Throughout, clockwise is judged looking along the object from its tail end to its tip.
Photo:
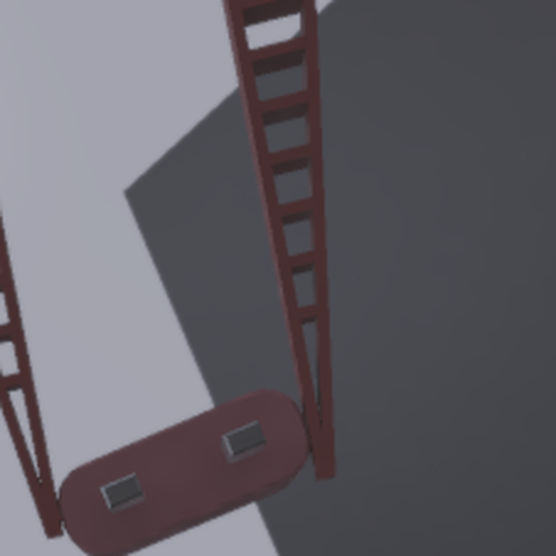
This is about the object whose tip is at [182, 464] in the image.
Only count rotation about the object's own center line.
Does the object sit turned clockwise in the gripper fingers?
Yes
